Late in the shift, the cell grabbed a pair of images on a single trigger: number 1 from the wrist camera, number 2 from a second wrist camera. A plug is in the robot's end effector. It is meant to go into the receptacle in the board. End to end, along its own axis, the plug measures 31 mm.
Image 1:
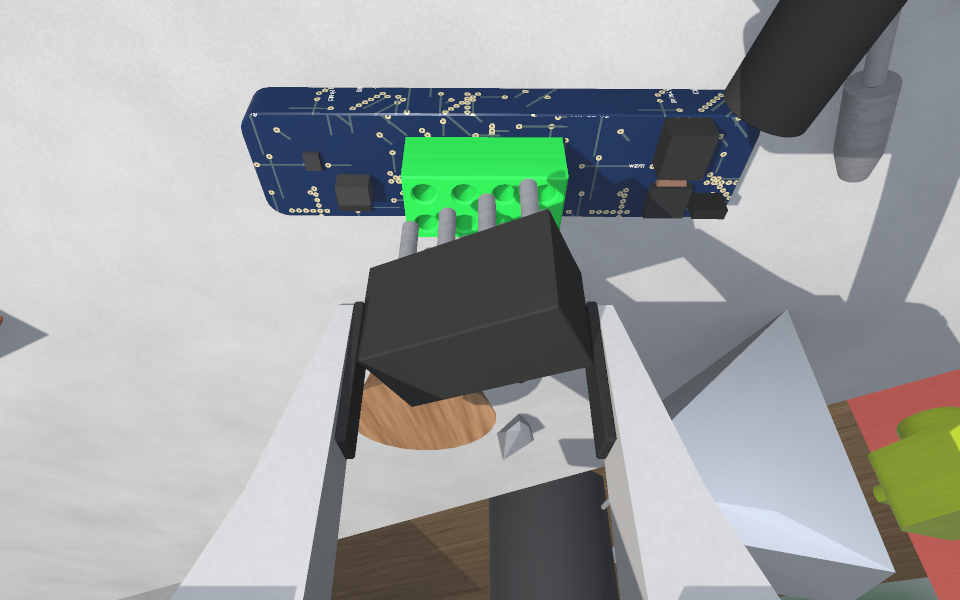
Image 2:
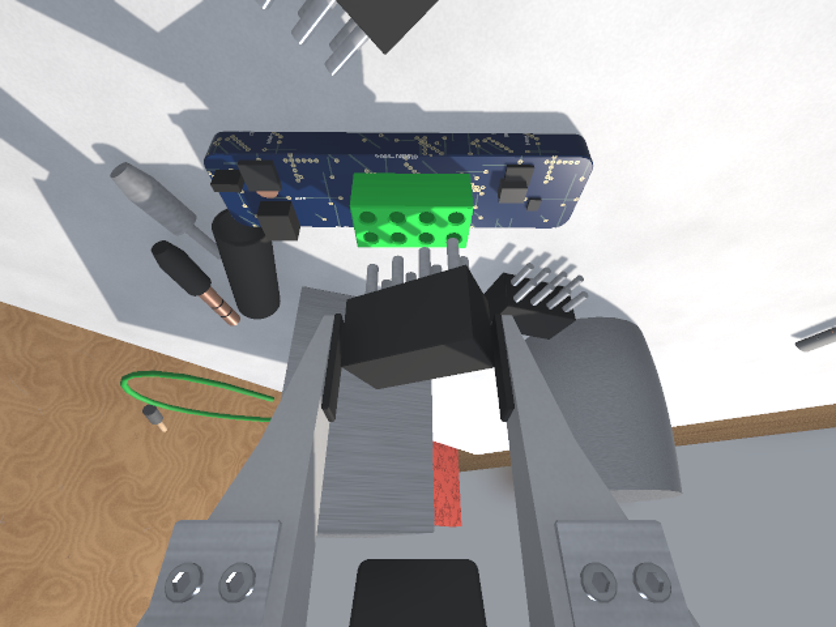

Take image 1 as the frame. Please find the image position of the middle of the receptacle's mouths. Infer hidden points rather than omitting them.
(484, 209)
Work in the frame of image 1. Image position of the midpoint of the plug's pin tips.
(476, 221)
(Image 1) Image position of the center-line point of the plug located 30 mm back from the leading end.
(475, 356)
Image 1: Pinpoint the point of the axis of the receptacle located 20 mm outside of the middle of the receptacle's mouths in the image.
(485, 284)
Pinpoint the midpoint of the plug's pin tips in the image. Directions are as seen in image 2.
(417, 263)
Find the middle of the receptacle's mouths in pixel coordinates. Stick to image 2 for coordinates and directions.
(411, 229)
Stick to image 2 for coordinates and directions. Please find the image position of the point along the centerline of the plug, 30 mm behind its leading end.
(418, 361)
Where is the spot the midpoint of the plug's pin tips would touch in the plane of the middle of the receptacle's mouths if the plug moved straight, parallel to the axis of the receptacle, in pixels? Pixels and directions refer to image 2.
(417, 240)
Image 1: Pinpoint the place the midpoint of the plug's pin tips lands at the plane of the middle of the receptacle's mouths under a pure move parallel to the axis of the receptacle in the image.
(476, 191)
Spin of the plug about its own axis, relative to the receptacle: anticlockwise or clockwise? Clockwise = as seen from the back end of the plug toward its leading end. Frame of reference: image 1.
Anticlockwise
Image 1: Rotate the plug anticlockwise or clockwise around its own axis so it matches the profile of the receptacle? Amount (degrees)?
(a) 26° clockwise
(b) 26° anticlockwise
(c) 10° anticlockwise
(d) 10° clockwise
a
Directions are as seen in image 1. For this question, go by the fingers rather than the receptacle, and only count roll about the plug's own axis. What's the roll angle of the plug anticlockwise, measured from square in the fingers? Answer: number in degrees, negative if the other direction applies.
25
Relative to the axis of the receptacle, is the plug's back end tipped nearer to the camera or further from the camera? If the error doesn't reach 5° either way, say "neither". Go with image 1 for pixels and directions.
neither
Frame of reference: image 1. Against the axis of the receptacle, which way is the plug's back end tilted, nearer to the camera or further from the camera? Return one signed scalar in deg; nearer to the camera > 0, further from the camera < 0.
-1
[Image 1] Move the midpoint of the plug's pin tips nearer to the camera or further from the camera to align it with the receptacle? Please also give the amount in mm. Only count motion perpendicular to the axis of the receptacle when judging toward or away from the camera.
Further, 4.8 mm
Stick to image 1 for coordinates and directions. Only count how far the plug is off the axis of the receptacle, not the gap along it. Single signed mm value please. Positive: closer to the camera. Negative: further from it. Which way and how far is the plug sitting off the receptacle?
4.8
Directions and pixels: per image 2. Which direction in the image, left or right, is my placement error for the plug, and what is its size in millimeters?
Right, 1.6 mm
